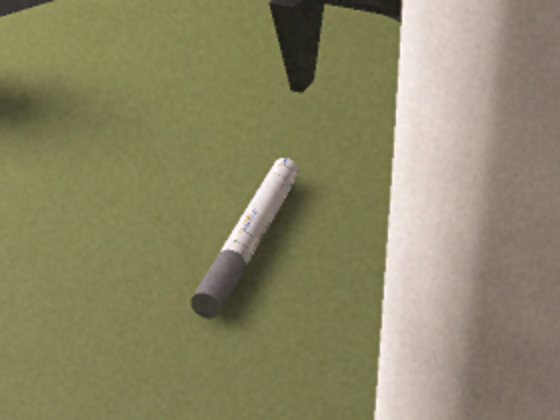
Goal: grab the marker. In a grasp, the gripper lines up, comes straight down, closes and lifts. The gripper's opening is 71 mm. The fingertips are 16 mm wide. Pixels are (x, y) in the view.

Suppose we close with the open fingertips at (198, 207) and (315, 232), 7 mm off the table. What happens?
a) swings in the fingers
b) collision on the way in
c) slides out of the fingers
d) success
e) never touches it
d
